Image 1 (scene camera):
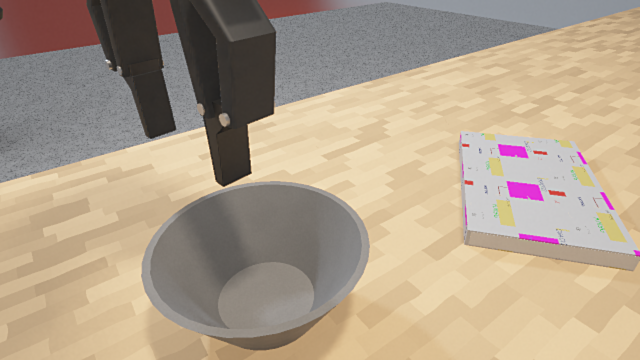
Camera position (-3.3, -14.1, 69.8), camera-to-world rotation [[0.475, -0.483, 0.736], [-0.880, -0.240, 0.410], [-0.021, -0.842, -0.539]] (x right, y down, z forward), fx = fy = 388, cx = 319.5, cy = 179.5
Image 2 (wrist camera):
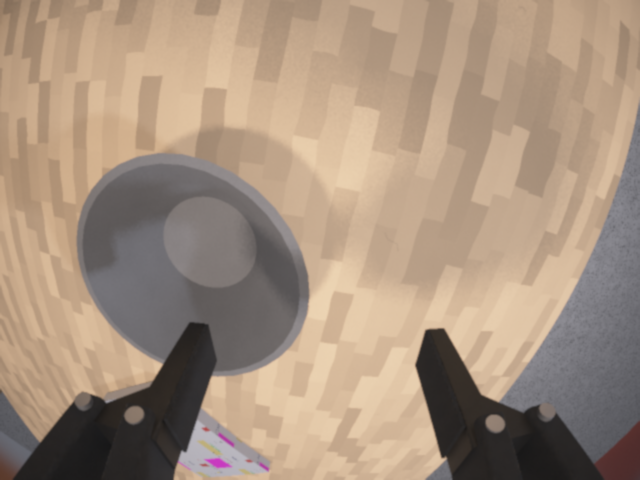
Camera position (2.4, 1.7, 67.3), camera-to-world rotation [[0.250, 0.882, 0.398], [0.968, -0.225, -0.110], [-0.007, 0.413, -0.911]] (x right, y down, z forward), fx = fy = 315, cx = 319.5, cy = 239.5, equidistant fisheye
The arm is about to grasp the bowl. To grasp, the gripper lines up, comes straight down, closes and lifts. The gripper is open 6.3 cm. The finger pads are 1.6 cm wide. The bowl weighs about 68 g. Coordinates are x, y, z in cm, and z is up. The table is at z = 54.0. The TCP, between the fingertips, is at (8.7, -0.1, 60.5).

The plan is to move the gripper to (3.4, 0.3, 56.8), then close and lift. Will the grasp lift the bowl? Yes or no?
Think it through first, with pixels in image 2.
Open fingertips: (200, 149) and (383, 150)
Their height above the table: 2.8 cm
Way in: a finger hits the bowl at (185, 156).
Answer: No

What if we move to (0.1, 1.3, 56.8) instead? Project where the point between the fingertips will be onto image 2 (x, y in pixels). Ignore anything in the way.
(293, 44)

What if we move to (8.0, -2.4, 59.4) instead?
(242, 319)

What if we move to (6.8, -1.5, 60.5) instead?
(249, 306)
